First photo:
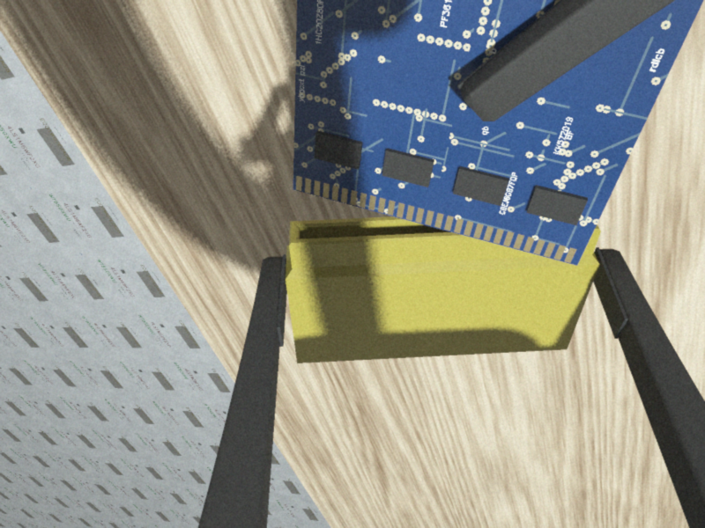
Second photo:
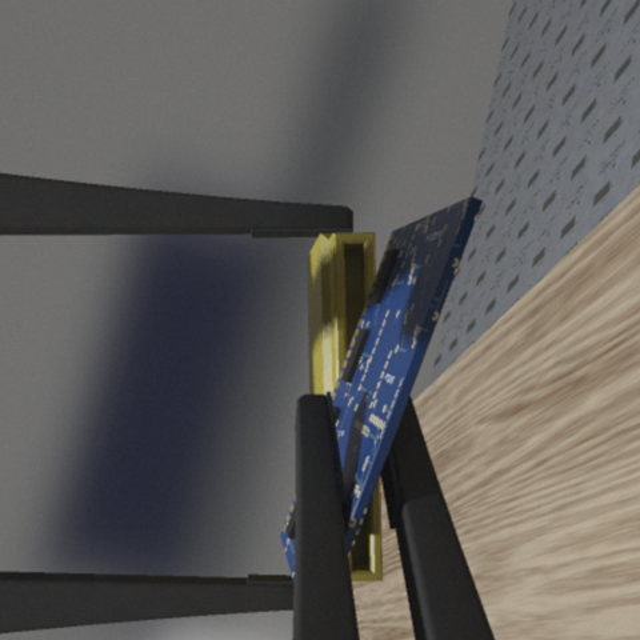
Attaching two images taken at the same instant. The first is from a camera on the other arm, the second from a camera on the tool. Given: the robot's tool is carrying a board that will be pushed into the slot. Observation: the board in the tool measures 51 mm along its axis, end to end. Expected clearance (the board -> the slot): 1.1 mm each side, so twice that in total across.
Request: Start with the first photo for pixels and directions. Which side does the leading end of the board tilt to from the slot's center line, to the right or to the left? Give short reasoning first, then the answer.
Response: Leading end at x=430, y=224
30 mm back along its center line: x=460, y=89
If it were straight, that would be at x=443, y=89
The difference has a component of 17.4 px to the right
At about 5.97 px/mm, that's 17.4 / 5.97 = 2.9 mm
Its back end leans asin(2.9 / 30) = 6° that way, so its leading end points to the left
Final answer: Left
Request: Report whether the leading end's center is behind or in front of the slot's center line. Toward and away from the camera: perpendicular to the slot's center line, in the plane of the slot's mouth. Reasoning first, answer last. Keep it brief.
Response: Leading end at x=430, y=224, slot at x=443, y=224
Gap along the axis ≈ 3.7 mm
Pushed straight in, it lands at x=428, y=237
Its miss has a component of 14.4 px toward the viewer
Scale that way ≈ 3.13 px/mm
Offset = 14.4 / 3.13 = 4.6 mm
Final answer: In front
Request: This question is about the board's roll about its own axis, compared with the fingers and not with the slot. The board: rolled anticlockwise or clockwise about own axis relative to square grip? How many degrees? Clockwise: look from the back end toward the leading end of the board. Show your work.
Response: Across its leading end, its midline runs from x=298, y=189 to x=572, y=262
Square in the fingers, that would run from x=288, y=219 to x=565, y=228
So it's rolled about 21° clockwise
Final answer: Clockwise, 21 degrees
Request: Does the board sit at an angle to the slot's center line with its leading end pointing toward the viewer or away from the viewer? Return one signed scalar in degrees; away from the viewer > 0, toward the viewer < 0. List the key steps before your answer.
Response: Leading end at x=430, y=224
30 mm back along its center line: x=460, y=89
If it were straight, that would be at x=443, y=89
The difference has a component of 2.9 px away from the viewer
At about 2.92 px/mm, that's 2.9 / 2.92 = 1.0 mm
Its back end leans asin(1.0 / 30) = 2° that way, so its leading end points toward the viewer
Final answer: -2
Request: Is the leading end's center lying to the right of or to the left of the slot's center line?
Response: Left
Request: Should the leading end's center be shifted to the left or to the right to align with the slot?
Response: Right
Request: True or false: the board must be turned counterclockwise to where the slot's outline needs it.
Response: True
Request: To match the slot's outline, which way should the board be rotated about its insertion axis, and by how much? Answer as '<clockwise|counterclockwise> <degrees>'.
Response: counterclockwise 21
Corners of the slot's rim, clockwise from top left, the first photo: x=299, y=225, x=583, y=212, x=588, y=224, x=298, y=237
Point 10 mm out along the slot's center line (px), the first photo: x=447, y=187
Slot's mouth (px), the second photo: x=358, y=406
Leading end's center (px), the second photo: x=339, y=387
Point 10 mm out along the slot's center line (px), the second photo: x=366, y=407
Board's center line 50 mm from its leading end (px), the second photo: x=392, y=420
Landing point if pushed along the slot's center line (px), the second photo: x=336, y=387
